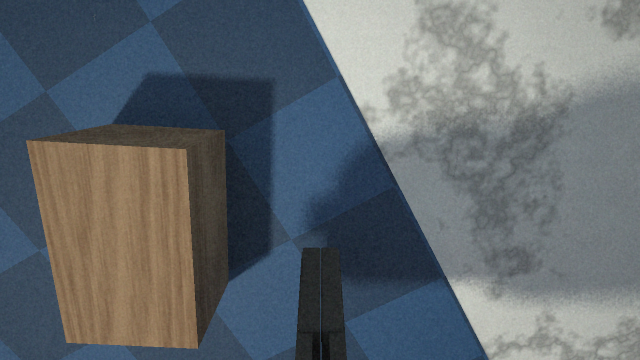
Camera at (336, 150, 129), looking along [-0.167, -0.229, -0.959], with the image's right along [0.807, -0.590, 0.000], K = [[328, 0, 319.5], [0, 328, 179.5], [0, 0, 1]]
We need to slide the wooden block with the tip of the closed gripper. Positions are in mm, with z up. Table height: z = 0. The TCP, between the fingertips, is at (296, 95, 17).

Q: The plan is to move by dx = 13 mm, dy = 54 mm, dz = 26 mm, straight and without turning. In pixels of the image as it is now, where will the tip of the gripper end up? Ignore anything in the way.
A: (240, 149)

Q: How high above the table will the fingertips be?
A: 44 mm

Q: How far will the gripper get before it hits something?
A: All the way
